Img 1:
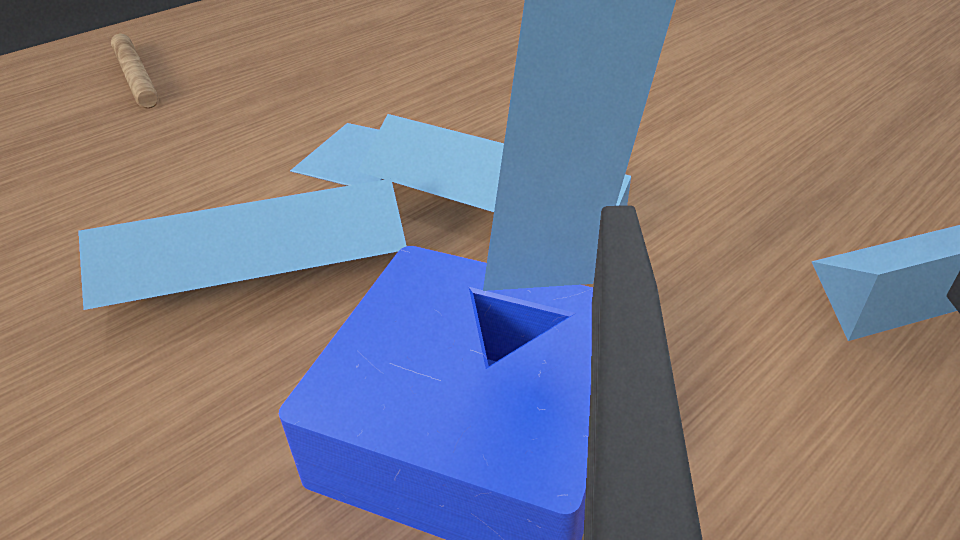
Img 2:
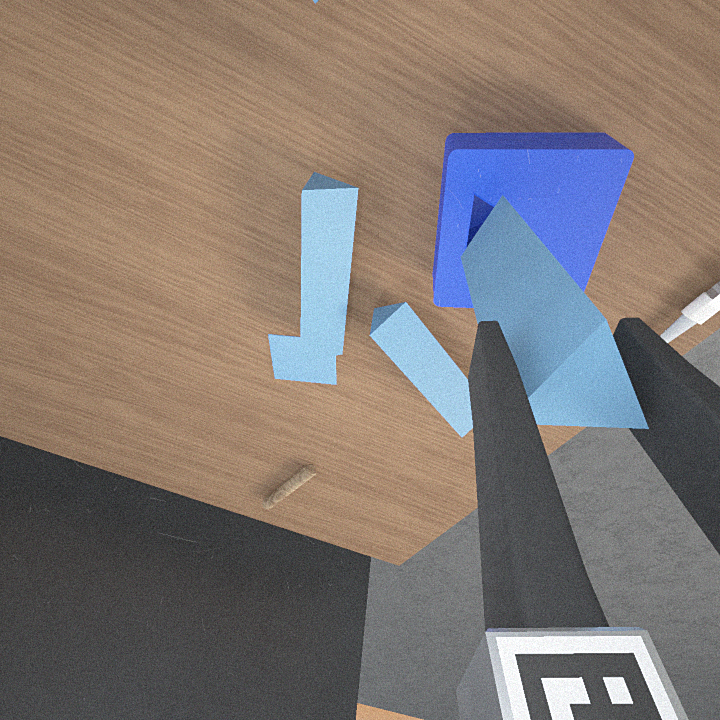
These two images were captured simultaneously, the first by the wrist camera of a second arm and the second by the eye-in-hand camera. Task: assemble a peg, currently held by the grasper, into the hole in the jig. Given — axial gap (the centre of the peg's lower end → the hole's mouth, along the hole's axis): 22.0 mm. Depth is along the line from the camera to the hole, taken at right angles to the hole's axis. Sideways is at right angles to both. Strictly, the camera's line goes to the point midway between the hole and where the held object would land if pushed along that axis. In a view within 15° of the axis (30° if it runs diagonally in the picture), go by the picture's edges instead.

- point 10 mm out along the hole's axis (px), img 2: (491, 237)

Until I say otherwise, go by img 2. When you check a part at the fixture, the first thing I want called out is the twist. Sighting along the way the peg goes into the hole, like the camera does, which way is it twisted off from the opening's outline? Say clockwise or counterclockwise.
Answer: clockwise

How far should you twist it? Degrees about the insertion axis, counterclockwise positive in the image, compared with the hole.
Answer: +28

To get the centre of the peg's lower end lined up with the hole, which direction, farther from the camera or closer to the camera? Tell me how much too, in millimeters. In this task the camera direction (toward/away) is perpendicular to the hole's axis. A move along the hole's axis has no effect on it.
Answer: farther, 5 mm
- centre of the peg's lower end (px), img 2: (497, 236)
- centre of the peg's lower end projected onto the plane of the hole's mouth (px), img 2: (490, 216)

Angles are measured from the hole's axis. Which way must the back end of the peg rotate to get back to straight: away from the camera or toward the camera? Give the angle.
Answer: Away from the camera, 7°
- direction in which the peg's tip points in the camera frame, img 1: [-0.10, 0.73, 0.68]
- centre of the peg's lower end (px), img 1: (530, 264)
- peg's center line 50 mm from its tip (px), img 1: (566, 87)
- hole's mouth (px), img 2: (488, 228)

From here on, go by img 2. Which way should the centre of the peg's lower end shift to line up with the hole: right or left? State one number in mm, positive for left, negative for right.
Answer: 2

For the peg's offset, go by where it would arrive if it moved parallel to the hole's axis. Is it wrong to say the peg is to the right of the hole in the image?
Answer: No
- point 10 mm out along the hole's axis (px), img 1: (510, 294)
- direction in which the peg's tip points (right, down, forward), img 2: [0.12, -0.54, 0.83]
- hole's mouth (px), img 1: (510, 321)
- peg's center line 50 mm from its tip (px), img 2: (523, 284)
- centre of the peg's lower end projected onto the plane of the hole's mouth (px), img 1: (529, 326)

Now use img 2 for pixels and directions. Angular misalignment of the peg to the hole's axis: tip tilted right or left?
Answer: left

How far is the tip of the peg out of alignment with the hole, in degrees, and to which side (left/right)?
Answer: 3 degrees, left
